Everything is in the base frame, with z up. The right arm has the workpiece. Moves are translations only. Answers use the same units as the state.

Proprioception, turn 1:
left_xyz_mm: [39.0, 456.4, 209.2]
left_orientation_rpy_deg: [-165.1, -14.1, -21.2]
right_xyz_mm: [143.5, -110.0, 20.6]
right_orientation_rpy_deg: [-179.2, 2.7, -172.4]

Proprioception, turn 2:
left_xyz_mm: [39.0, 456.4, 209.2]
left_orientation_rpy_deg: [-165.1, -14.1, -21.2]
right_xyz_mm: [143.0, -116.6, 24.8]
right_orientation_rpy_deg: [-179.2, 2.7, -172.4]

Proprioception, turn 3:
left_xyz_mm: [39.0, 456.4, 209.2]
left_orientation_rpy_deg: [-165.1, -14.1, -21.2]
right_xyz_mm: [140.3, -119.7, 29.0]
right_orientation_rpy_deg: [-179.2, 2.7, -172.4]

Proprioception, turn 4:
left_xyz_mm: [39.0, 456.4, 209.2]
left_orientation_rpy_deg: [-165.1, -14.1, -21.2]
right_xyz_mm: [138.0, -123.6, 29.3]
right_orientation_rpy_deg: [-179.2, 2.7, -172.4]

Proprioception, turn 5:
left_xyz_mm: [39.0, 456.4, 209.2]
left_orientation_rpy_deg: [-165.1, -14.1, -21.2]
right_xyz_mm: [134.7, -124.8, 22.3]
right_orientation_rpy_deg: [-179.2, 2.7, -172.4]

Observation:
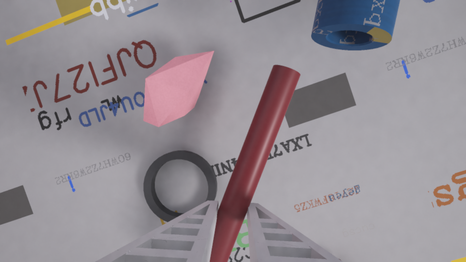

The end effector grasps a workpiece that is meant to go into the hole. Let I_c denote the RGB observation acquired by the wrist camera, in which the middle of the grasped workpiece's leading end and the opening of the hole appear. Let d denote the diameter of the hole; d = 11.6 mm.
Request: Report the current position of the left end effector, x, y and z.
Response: [39.0, 456.4, 209.2]

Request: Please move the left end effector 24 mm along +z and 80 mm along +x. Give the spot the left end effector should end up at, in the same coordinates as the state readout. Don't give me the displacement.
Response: [119.0, 456.4, 233.2]
